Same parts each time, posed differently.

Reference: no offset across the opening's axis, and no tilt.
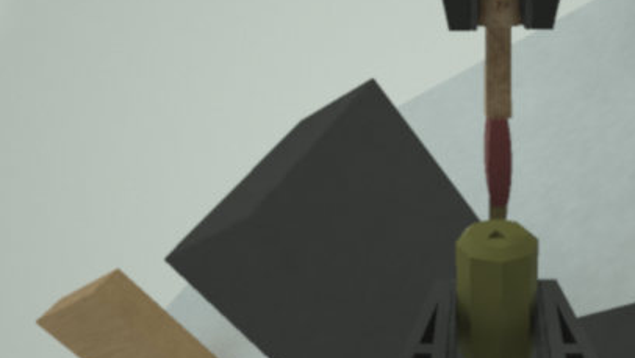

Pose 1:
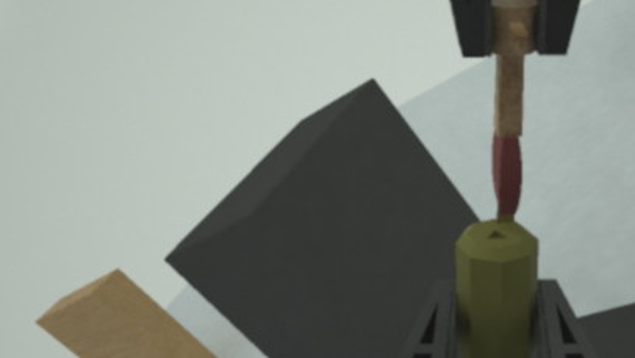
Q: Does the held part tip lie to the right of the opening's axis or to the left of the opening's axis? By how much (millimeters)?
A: right, 1.8 mm
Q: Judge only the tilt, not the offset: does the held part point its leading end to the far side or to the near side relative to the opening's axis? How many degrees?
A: far side, 10.5 degrees
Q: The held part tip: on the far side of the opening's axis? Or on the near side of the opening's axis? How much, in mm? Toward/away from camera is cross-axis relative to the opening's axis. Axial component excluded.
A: far side, 5.6 mm
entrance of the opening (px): (497, 235)
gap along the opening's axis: 1.3 mm

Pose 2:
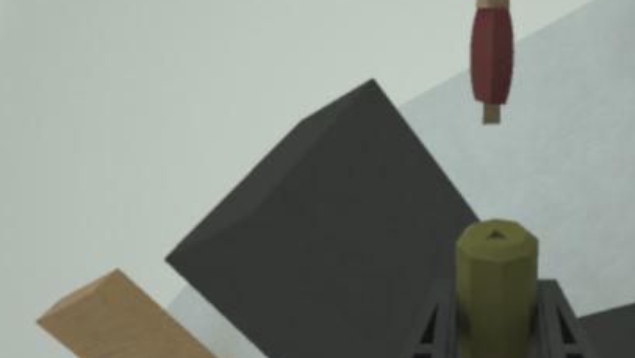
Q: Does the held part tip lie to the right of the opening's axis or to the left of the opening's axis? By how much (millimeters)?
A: left, 1.9 mm
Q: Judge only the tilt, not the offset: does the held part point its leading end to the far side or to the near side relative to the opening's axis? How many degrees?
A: near side, 8.5 degrees
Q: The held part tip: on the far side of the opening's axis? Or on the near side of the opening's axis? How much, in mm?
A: far side, 4.9 mm
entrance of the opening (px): (497, 235)
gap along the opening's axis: 26.6 mm

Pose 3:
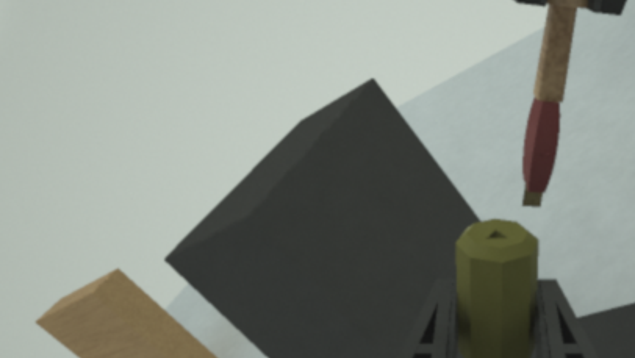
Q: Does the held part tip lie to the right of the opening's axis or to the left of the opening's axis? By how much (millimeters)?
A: right, 7.7 mm
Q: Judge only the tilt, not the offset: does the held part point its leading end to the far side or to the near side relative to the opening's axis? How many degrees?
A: near side, 2.4 degrees
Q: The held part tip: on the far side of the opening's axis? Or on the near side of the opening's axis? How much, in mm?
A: near side, 1.3 mm
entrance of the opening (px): (497, 235)
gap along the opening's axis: 8.9 mm

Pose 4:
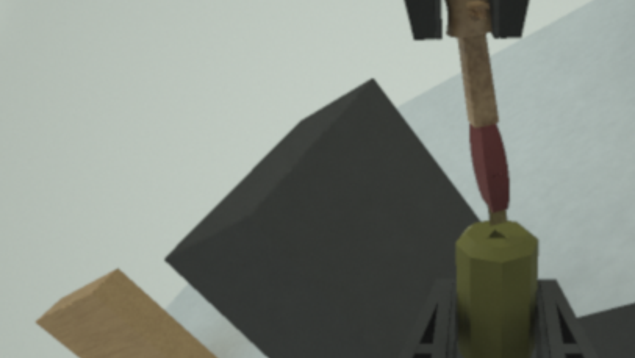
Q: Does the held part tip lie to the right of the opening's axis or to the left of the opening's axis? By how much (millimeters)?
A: 0.0 mm
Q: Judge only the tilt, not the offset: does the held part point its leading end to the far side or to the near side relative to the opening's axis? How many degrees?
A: far side, 1.0 degrees
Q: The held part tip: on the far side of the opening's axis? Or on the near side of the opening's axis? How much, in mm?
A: near side, 0.1 mm
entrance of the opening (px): (497, 235)
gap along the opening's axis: 3.6 mm
